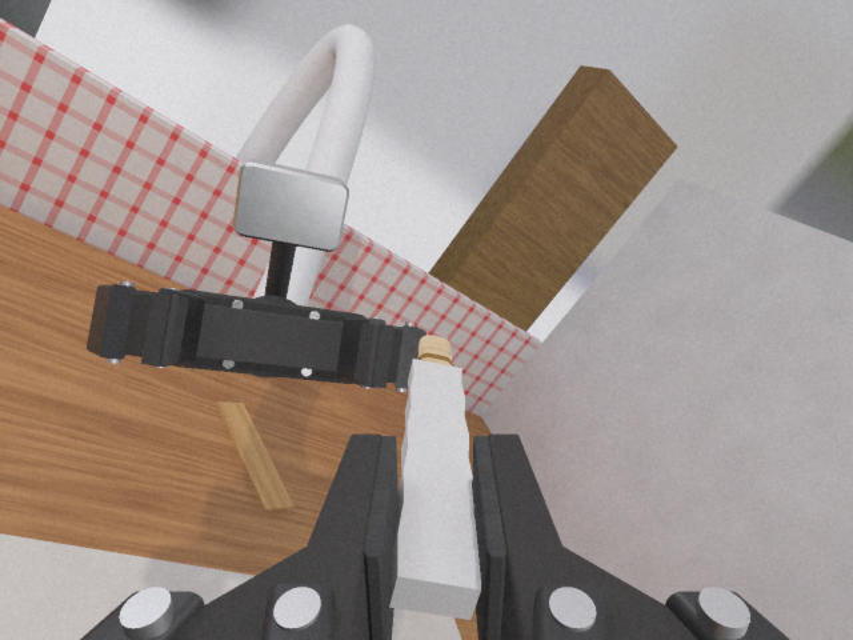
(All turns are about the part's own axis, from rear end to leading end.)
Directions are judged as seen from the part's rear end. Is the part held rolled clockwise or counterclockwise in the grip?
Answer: Clockwise
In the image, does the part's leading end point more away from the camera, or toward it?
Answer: Away
